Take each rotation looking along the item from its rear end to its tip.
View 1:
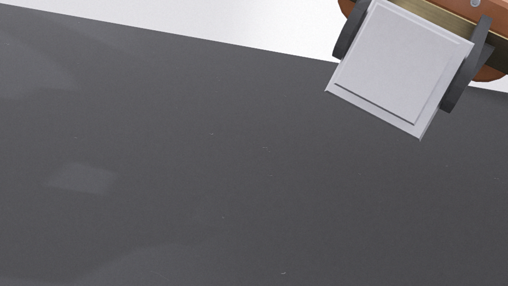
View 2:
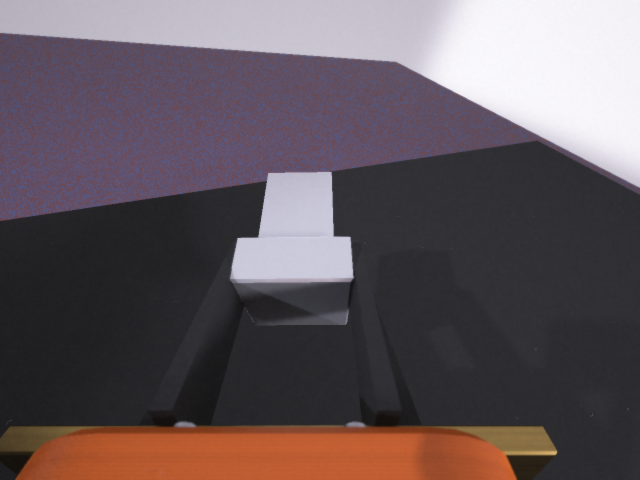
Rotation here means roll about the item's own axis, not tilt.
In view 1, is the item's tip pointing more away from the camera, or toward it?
Toward

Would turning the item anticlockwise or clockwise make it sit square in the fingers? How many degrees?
1 deg clockwise
